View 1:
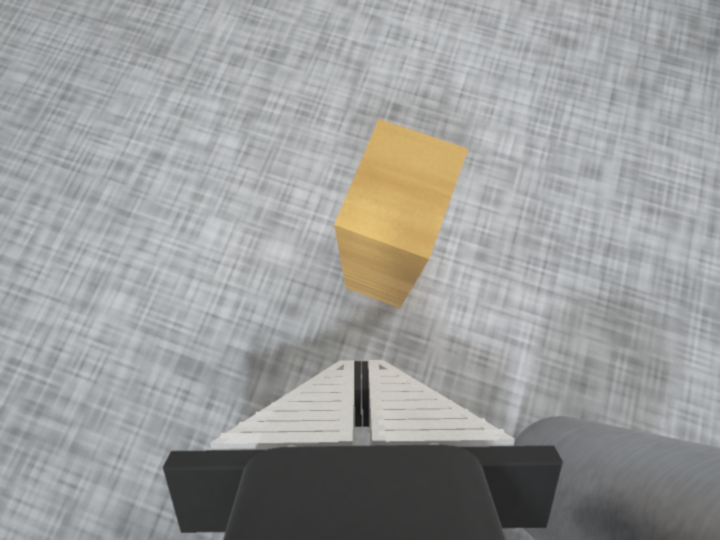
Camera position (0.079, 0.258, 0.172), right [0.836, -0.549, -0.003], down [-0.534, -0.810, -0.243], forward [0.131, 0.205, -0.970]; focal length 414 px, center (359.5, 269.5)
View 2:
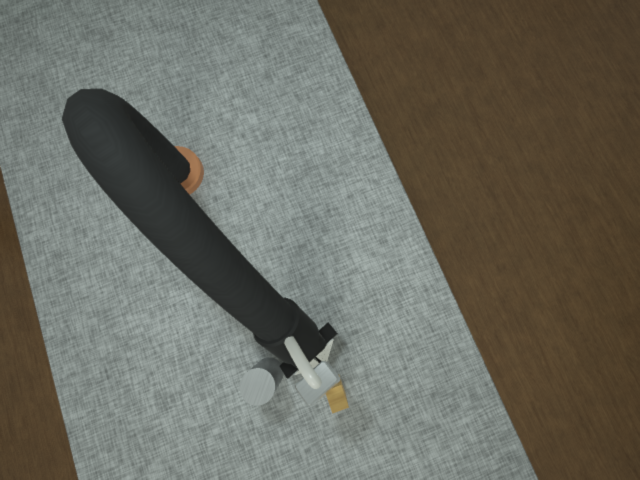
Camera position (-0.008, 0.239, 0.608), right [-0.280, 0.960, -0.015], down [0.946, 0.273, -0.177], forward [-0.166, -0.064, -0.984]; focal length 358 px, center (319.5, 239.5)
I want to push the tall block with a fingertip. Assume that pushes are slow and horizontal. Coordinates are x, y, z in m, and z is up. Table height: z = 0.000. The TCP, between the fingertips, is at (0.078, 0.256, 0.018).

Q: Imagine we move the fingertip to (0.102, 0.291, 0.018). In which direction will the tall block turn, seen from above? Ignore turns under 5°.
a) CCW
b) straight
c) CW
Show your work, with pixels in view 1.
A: The push goes from (361, 378) to (363, 266).
In view 1, it goes mostly up.
The center of mass is at (391, 235). Projected to the push's height, it's at (388, 252).
The push's line passes left of the center of mass.
Pushing up, left of the center of mass, turns it clockwise.
Answer: c
